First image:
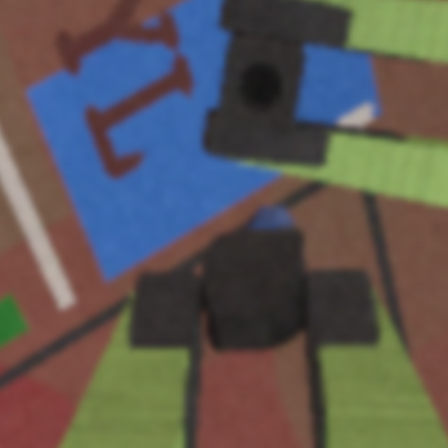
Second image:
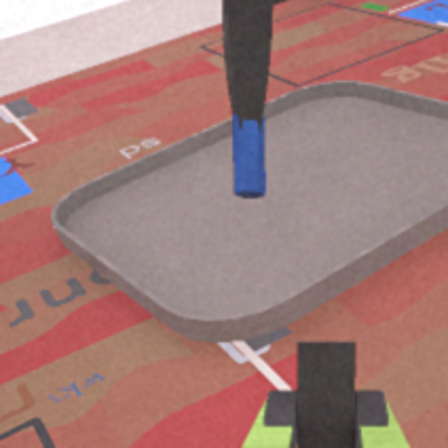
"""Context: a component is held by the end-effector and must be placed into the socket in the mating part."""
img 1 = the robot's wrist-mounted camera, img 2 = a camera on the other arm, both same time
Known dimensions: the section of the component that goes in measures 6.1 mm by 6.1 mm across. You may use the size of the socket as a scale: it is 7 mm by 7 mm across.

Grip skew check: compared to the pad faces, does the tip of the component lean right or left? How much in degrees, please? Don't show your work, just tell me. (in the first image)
4 degrees right
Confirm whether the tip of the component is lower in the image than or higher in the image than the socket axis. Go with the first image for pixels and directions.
Lower
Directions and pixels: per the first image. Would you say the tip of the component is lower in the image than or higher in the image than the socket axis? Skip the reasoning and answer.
Lower
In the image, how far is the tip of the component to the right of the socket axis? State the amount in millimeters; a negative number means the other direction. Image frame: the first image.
1.9
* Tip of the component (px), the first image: (270, 227)
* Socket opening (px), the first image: (260, 87)
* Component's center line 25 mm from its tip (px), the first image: (260, 266)
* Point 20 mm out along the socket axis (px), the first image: (258, 101)
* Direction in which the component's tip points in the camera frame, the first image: [0.07, -0.37, 0.92]
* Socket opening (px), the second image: (326, 341)
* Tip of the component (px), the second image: (249, 194)
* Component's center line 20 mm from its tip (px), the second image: (247, 82)
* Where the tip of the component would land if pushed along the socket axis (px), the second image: (253, 341)
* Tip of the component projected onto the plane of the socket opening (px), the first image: (272, 191)
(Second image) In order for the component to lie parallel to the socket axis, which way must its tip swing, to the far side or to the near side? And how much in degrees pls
3 degrees to the far side
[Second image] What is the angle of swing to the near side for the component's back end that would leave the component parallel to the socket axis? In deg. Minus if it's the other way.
3
